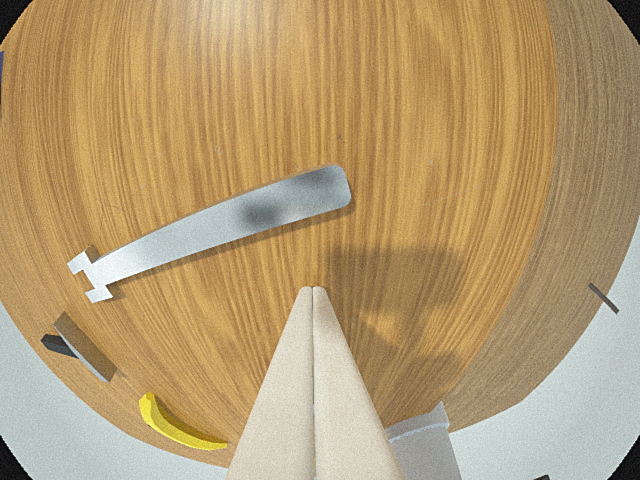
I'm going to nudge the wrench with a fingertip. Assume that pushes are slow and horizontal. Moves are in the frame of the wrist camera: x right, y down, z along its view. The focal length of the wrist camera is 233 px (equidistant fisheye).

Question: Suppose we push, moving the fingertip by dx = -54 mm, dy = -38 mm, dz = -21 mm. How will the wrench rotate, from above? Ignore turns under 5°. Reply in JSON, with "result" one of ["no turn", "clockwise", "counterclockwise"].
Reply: {"result": "counterclockwise"}

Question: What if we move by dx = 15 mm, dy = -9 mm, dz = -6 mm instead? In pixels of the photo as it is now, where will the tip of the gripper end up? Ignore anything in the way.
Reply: (349, 273)

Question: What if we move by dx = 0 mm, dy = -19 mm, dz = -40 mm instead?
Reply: (307, 254)

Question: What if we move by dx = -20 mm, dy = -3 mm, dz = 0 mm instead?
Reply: (268, 284)

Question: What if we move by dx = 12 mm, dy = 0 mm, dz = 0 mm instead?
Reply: (338, 290)

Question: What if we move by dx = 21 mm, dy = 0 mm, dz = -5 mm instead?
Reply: (361, 292)

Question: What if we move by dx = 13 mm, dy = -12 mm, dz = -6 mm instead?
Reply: (343, 266)
